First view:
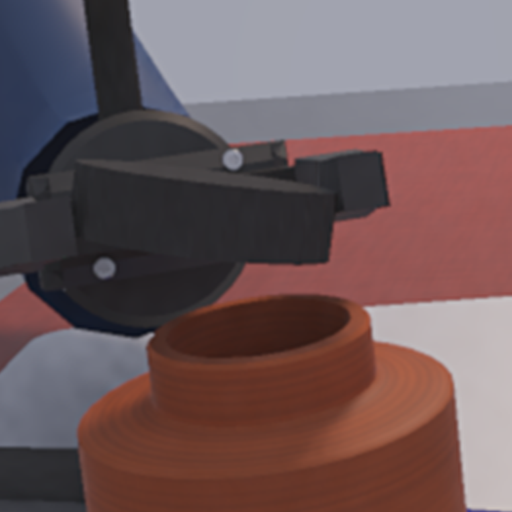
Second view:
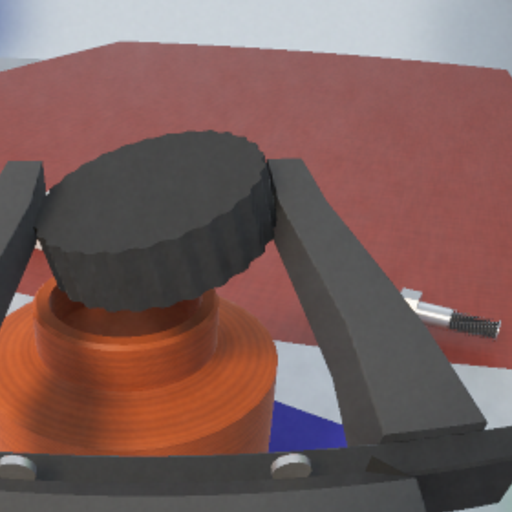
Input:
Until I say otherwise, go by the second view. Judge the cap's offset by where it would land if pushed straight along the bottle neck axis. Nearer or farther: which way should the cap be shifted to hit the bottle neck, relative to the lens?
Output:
Farther

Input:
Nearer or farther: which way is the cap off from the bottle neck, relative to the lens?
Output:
Nearer

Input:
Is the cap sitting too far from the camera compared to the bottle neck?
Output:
No

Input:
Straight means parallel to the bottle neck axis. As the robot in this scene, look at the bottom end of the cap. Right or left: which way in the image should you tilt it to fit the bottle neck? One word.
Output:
left

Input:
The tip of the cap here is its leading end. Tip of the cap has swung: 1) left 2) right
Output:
2

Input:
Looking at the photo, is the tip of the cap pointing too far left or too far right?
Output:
It's pointing too far right.

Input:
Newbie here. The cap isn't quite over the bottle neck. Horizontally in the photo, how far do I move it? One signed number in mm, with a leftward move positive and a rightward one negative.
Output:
+9.1 mm

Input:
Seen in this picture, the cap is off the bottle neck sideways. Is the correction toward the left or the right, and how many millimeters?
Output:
Toward the left, 9.1 mm

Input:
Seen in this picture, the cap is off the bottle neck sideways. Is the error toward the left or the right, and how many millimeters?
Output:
Toward the right, 9.1 mm

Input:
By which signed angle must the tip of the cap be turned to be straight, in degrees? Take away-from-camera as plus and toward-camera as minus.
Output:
-7°

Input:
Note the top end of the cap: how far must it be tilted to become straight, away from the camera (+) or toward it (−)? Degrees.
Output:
7°

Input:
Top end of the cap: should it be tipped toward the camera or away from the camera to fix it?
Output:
away
